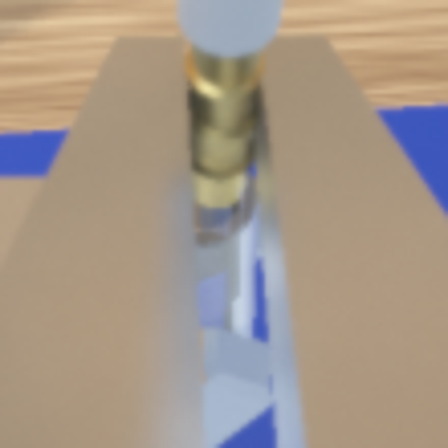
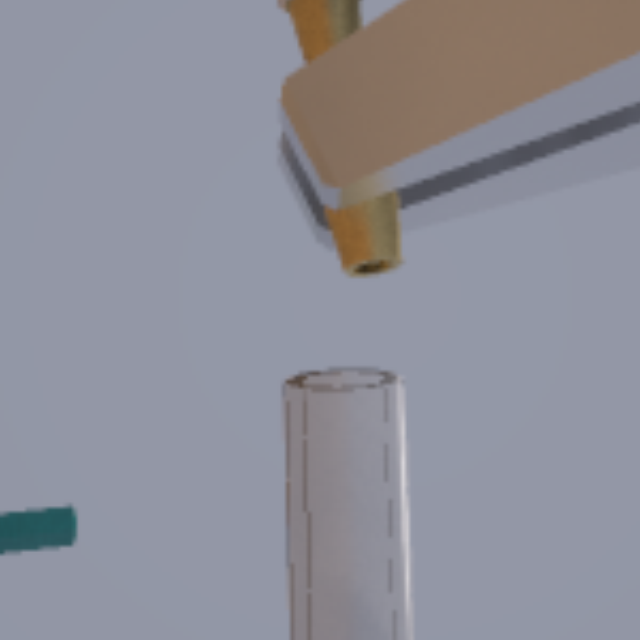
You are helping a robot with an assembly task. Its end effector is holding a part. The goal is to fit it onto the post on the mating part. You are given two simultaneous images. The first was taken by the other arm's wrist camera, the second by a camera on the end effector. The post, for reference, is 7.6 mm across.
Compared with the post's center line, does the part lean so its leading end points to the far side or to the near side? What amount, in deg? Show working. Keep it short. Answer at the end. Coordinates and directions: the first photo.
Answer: Leading end at [204, 193]
30 mm back along its center line: [206, 287]
If it were straight, that would be at [196, 321]
The difference has a component of 32.9 px to the far side
At about 7.78 px/mm, that's 32.9 / 7.78 = 4.2 mm
Its rear end leans asin(4.2 / 30) = 8° that way, so its leading end points to the near side
Answer: 8° to the near side
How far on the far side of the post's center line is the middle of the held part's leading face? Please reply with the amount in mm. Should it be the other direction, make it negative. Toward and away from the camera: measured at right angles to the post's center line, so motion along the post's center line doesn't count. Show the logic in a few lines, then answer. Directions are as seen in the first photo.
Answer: The first photo: leading end at [204, 193], post at [216, 182]
The second photo: leading end at [343, 379], post at [373, 267]
Let g be the gap along the axis, d the offset away from the first photo's camera, and s the offset to the right in the first photo
s ≈ -1.2 mm
In the first photo it looks 1.3 mm out along the axis: 0.5 g - 0.87 d - 0.01 s = 1.3
In the second photo it looks 10.2 mm out along the axis: 0.96 g + 0.27 s = 10.2
Solving: g = 11.0 mm, d = 4.8 mm
Answer: 4.8
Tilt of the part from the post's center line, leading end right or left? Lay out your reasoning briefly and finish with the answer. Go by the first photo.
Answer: Leading end at [204, 193]
30 mm back along its center line: [206, 287]
If it were straight, that would be at [196, 321]
The difference has a component of 8.4 px right
At about 8.23 px/mm, that's 8.4 / 8.23 = 1.0 mm
Its rear end leans asin(1.0 / 30) = 2° that way, so its leading end points left
Answer: left
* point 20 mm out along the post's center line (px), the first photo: [209, 275]
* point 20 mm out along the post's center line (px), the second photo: [409, 464]
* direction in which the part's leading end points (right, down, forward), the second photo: [-0.04, -0.97, 0.23]
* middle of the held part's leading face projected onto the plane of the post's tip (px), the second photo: [324, 273]
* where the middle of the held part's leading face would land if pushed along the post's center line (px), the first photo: [208, 140]
